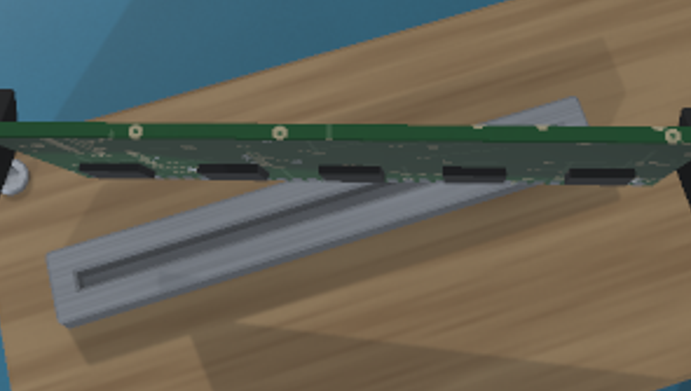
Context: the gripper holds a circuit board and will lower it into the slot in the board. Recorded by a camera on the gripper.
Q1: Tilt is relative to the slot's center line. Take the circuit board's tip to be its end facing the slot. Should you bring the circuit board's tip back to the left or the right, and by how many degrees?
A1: The left, 7°

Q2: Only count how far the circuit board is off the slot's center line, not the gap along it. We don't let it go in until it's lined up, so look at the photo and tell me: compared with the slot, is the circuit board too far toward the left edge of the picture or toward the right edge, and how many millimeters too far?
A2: Toward the right edge, 3.9 mm

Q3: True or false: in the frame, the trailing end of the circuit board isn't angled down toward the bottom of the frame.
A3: False

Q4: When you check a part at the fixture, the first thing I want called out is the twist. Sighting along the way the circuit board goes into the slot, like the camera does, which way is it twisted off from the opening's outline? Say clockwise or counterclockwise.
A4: clockwise
